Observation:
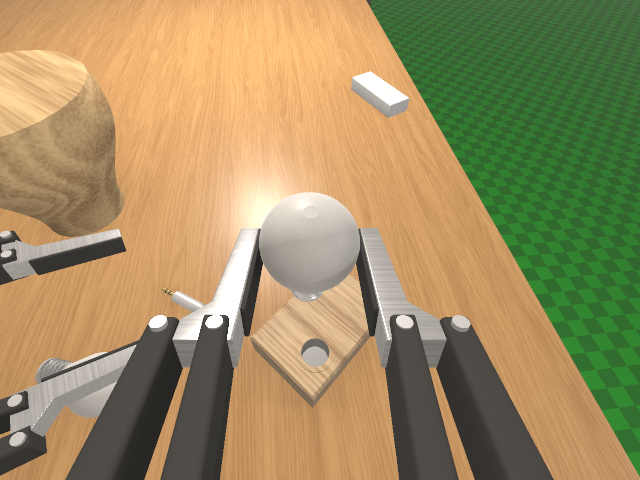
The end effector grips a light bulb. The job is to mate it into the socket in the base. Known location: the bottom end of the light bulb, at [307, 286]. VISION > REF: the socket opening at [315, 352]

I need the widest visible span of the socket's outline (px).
29
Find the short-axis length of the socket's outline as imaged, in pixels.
28
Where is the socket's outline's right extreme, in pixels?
[329, 352]
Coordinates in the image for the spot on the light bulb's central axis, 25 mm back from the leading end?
[308, 260]
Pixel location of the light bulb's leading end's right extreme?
[323, 286]
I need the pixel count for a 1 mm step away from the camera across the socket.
1.6
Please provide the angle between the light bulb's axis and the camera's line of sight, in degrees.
25
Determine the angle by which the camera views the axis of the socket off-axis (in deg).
17
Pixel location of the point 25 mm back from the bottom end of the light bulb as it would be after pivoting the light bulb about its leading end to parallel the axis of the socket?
[307, 258]
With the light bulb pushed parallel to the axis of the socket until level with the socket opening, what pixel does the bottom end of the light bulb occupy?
[308, 339]
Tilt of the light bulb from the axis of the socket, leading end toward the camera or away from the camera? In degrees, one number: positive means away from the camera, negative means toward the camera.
3
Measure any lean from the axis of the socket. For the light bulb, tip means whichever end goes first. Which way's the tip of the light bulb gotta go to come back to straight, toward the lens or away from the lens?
Toward
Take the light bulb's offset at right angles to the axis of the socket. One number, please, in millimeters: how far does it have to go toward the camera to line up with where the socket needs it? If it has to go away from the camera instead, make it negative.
+9 mm
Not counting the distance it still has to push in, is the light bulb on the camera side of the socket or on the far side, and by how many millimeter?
On the far side, 9 mm.
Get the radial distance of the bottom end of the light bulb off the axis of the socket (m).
0.010
